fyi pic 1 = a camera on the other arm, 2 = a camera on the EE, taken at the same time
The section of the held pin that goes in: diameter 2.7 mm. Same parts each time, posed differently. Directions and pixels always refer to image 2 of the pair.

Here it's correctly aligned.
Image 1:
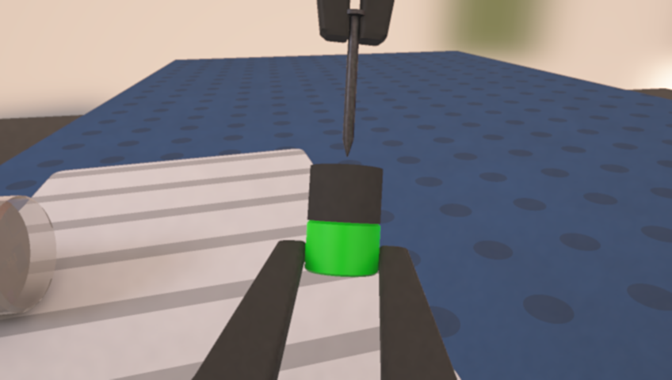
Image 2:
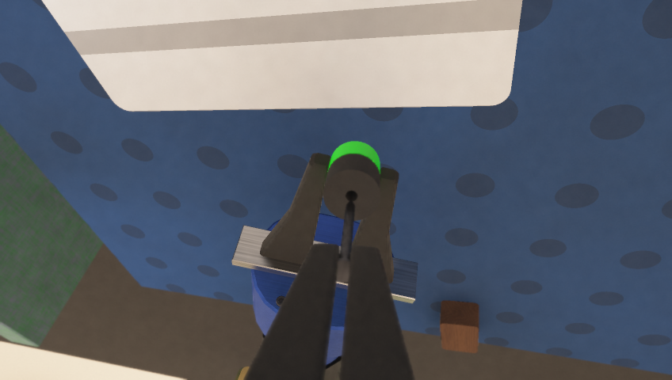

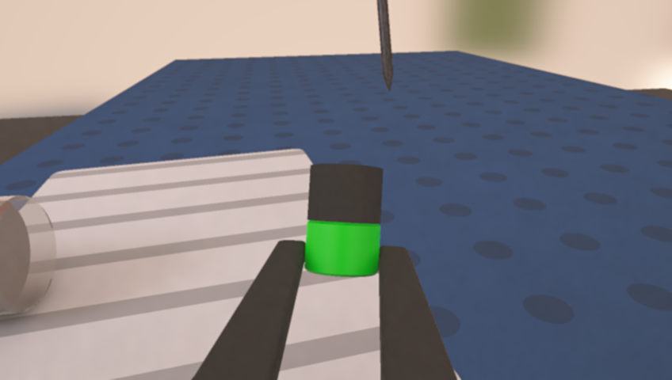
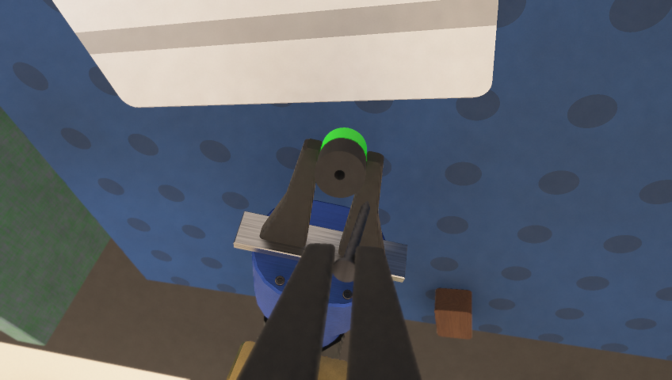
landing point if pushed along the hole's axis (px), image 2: x=368, y=174
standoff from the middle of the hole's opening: 19.1 mm
